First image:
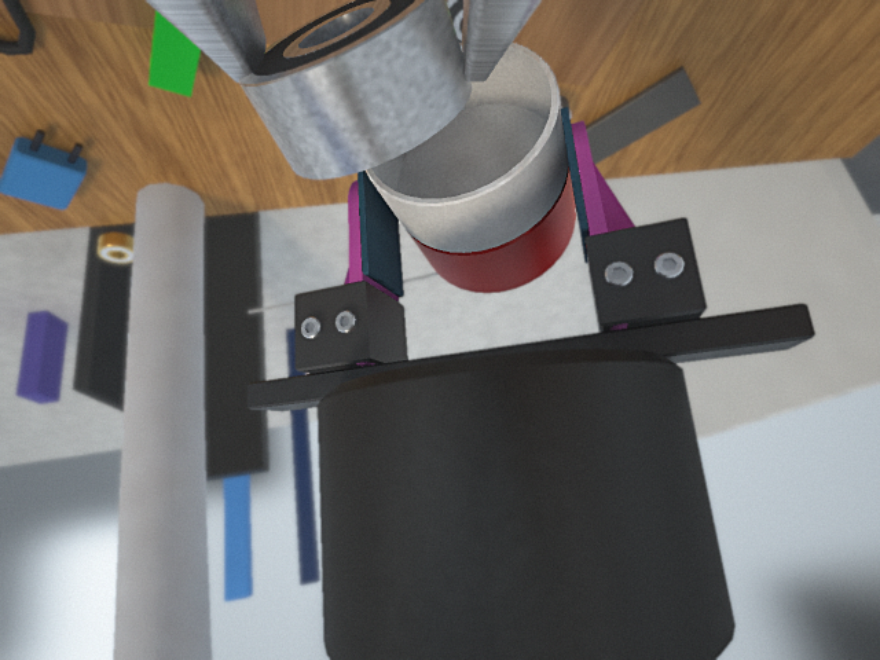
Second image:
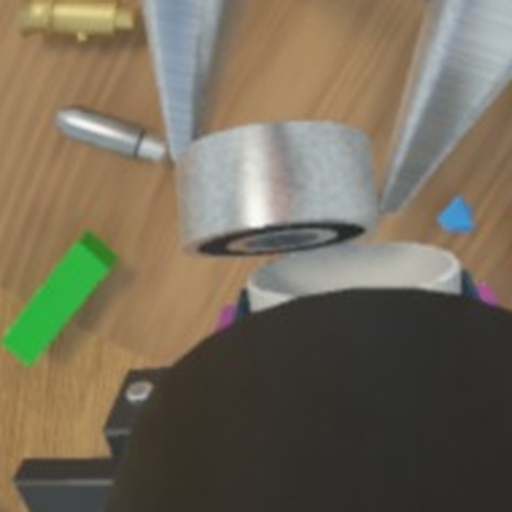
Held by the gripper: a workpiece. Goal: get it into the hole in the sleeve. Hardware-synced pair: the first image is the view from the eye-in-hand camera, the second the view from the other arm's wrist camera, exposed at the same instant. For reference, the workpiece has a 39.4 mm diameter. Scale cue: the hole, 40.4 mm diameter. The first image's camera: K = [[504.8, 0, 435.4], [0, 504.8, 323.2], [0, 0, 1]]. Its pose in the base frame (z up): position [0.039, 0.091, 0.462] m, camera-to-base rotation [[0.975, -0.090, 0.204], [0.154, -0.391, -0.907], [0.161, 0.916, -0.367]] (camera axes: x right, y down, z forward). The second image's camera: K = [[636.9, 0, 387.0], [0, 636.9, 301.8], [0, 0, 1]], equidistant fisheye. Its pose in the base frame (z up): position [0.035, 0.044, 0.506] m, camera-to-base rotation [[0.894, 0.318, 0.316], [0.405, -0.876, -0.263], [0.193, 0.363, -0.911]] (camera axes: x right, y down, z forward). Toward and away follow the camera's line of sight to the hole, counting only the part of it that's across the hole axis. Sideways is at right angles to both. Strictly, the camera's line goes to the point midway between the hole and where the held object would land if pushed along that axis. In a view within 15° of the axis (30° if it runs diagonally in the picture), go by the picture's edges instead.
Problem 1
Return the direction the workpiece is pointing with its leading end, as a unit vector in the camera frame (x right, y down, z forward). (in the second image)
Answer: [0.13, 0.99, -0.04]
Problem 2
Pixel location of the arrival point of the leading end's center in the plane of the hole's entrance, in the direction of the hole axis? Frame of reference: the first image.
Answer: (393, 145)
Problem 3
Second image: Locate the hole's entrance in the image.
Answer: (353, 266)
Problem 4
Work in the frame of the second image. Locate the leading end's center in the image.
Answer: (281, 241)
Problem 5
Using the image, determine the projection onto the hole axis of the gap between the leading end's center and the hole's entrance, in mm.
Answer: 7
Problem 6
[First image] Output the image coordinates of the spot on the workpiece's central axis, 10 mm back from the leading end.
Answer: (355, 71)
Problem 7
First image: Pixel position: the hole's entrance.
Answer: (453, 116)
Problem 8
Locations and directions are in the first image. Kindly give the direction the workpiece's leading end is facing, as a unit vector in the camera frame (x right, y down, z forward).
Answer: [0.35, 0.67, 0.66]
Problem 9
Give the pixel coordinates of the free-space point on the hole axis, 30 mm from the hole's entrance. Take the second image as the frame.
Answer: (341, 118)
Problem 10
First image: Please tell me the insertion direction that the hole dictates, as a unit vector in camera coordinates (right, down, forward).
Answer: [0.32, 0.37, 0.87]
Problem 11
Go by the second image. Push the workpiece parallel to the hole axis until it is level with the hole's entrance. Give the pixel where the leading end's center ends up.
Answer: (285, 276)
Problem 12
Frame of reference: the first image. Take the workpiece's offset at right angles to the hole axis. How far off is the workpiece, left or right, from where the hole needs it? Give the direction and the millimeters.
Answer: 14 mm left
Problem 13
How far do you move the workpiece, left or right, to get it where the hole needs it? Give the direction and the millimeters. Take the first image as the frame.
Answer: 14 mm right
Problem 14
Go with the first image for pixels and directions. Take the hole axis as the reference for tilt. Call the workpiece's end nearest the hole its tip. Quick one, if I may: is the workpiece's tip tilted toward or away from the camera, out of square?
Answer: Toward
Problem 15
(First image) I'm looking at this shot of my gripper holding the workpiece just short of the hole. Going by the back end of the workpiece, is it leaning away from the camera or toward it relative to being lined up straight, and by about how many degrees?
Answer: Away from the camera, 21°
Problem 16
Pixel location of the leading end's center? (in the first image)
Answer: (378, 121)
